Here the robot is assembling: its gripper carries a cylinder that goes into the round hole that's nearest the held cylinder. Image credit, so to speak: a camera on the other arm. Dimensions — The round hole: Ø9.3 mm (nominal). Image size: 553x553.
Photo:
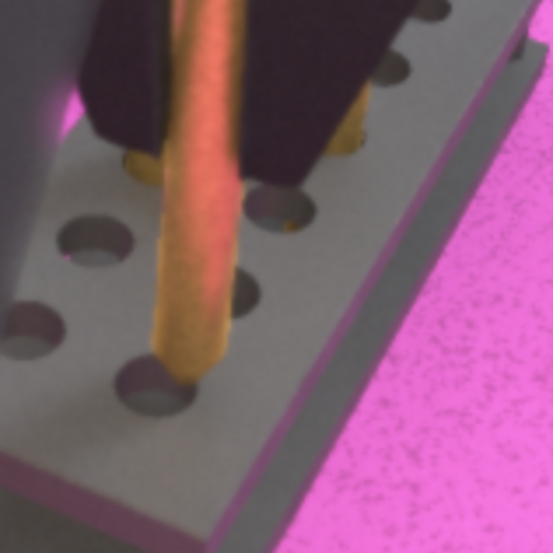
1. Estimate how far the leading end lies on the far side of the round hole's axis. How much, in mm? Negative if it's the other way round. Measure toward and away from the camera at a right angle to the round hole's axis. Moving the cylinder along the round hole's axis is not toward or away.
+1.8
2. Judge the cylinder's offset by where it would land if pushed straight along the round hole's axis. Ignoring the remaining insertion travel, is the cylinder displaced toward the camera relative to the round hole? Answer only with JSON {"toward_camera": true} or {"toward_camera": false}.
{"toward_camera": false}
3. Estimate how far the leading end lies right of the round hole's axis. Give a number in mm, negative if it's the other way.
+3.2
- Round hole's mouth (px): [156, 385]
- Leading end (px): [186, 374]
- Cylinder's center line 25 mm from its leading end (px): [201, 208]
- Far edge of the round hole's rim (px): [160, 354]
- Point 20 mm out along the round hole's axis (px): [170, 253]
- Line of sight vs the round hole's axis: 43 degrees
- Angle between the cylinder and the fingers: 14 degrees
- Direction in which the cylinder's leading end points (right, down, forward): [-0.10, 0.82, 0.56]
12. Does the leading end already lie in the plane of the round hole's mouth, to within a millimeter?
Yes
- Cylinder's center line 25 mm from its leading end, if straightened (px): [205, 208]
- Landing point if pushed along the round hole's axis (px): [186, 376]
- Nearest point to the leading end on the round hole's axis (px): [156, 384]
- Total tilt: 1 degree
